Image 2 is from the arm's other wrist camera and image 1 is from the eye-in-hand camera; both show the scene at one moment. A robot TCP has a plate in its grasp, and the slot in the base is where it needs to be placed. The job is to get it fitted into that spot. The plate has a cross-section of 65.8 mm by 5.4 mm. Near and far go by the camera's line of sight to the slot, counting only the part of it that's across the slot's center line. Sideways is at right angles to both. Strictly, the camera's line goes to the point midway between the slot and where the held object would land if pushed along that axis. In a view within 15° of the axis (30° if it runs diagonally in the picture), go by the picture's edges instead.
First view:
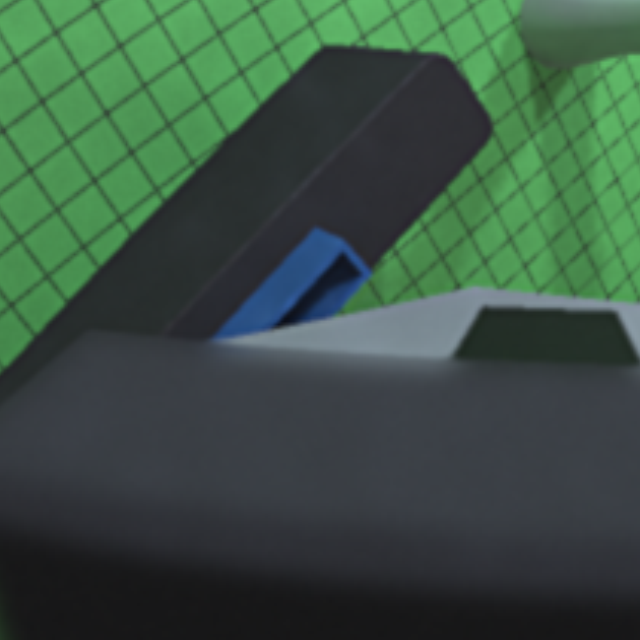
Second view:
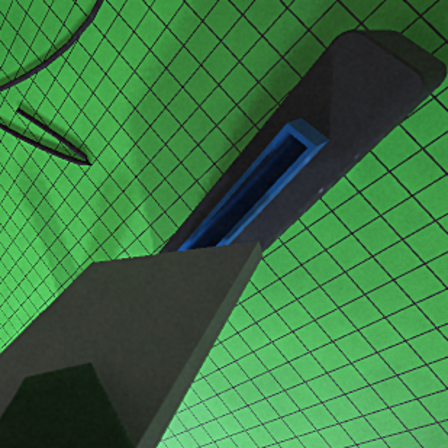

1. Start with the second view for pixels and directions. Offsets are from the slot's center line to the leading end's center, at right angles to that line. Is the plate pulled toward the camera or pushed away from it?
pushed
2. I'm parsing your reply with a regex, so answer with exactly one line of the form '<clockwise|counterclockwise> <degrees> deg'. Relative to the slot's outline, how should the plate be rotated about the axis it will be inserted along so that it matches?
counterclockwise 37.6 deg
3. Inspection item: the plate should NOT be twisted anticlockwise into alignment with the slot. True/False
False
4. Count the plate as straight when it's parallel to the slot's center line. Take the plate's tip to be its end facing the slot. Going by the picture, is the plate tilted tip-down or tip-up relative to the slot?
tip-up
